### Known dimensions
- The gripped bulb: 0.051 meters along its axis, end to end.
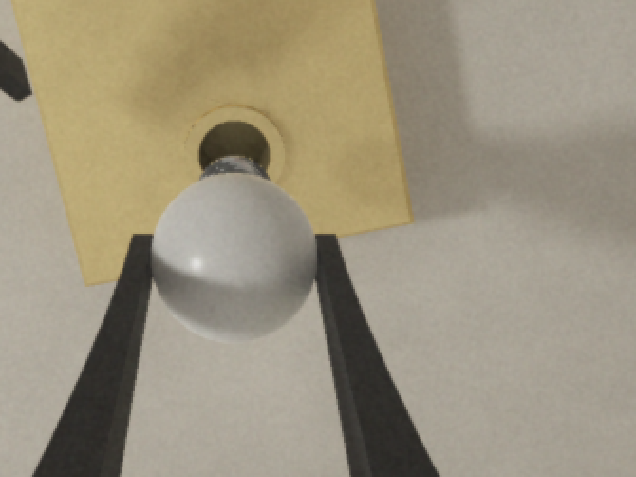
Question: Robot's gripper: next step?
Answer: It's lined up and straight, so guide it straight in.
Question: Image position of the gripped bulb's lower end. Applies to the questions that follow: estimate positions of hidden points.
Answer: (234, 191)
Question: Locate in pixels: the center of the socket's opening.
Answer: (234, 155)
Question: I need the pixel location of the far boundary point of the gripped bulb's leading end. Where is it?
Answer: (234, 225)
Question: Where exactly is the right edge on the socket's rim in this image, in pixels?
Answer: (270, 155)
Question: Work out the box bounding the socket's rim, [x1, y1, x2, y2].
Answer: [198, 120, 270, 189]
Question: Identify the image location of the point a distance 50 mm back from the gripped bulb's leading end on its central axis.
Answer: (234, 290)
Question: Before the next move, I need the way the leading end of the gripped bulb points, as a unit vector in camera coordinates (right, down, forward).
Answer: [0.00, -0.21, 0.98]
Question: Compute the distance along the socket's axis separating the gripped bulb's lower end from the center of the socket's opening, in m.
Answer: 0.0257 m
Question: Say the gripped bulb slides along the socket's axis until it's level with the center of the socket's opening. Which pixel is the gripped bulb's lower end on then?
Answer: (234, 155)
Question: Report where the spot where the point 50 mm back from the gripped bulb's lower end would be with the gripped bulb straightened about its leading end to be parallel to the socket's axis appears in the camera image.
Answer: (234, 292)
